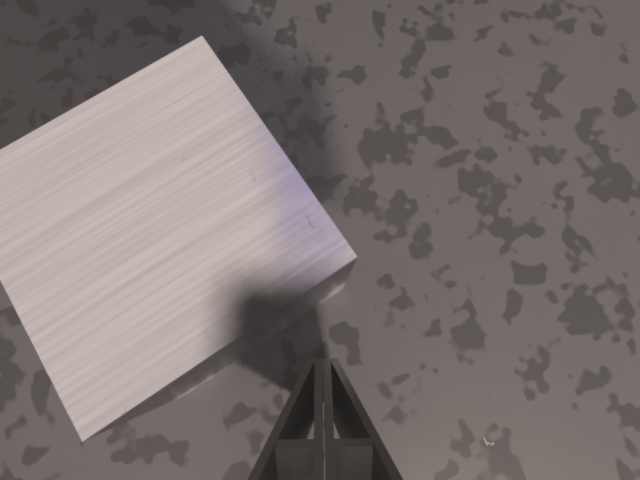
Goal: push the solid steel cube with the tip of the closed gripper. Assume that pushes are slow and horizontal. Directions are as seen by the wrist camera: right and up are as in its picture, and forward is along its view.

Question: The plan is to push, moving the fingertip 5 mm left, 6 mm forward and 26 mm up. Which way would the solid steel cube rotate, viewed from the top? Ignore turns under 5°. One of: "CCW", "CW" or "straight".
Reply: CCW

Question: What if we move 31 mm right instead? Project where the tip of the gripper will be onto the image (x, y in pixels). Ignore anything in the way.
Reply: (448, 386)

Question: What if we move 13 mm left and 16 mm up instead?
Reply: (268, 322)

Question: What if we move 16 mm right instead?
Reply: (387, 386)

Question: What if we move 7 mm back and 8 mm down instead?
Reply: (323, 432)

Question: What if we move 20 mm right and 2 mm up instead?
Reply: (405, 379)
